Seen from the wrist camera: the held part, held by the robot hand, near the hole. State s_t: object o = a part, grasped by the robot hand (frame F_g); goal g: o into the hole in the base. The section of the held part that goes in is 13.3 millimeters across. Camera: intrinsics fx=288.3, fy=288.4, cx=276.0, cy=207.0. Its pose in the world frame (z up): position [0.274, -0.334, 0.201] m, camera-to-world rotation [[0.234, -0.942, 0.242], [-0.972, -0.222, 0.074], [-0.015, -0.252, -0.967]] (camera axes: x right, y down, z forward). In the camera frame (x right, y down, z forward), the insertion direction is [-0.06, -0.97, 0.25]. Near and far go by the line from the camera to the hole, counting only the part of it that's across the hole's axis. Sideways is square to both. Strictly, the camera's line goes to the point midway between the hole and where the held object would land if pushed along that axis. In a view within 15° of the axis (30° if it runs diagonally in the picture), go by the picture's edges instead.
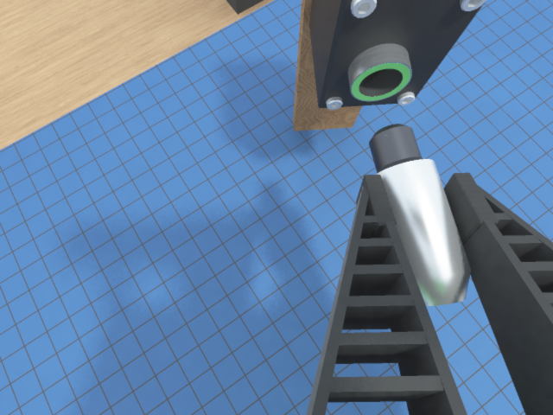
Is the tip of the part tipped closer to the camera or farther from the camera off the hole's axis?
closer

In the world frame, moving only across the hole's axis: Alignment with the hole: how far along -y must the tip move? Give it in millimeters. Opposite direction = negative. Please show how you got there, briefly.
Move right ≈ 0.1 mm, along [0.27, -0.87, 0.41]
Move farther from the camera ≈ 0.1 mm, along [0.12, -0.39, -0.91]
y: 0.1 × -0.87 + 0.1 × -0.39 = -0.1 mm
Final answer: 0.1

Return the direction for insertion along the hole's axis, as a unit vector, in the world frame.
[0.96, 0.29, 0.00]

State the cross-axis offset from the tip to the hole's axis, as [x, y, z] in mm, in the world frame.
[0.0, -0.1, 0.0]

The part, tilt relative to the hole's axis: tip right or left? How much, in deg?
left, 6 degrees

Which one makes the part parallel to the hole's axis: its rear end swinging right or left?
left
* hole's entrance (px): [380, 83]
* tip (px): [388, 131]
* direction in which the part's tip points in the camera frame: [-0.18, -0.95, 0.24]
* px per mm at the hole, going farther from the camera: 1.8
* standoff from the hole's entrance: 17.8 mm
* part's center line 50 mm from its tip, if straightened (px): [417, 296]
